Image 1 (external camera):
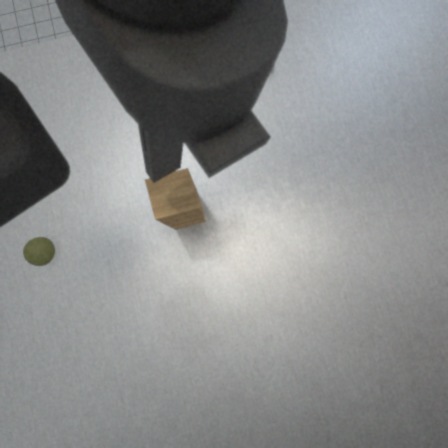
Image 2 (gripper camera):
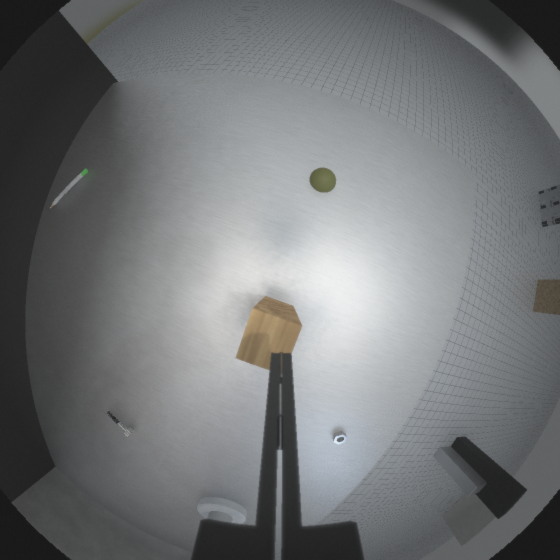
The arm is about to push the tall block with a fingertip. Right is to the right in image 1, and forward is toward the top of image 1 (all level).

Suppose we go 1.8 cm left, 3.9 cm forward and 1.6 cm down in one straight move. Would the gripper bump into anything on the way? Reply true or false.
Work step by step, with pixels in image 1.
Path of the gripper's tip: (163, 170) to (143, 122)
Height above the table: 13.1 cm to 11.6 cm
Nothing is in the way.
Answer: false
